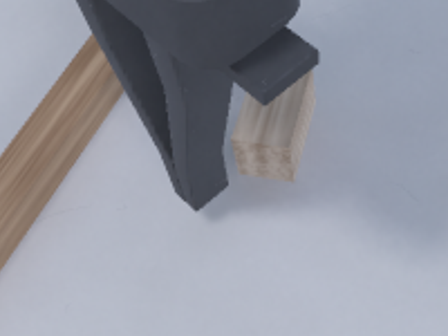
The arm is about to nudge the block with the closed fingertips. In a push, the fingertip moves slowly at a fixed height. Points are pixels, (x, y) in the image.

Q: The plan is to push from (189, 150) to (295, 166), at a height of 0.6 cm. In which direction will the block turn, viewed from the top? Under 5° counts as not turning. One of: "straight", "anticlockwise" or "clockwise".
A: anticlockwise
